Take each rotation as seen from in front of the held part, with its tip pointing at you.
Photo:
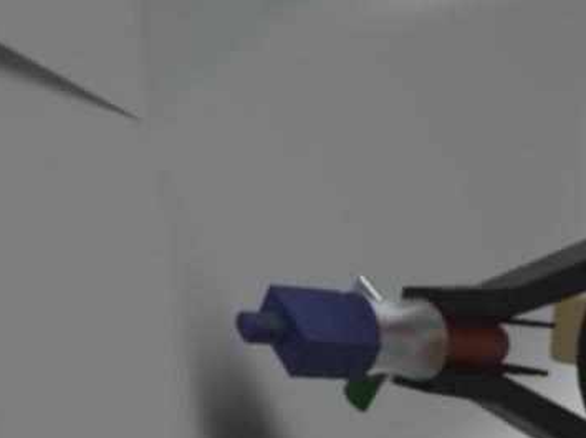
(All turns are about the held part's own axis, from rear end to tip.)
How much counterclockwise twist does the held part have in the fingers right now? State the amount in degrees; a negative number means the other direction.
-31.3
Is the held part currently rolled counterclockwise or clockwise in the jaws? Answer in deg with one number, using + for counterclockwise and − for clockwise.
-31.3
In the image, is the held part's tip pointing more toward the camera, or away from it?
toward
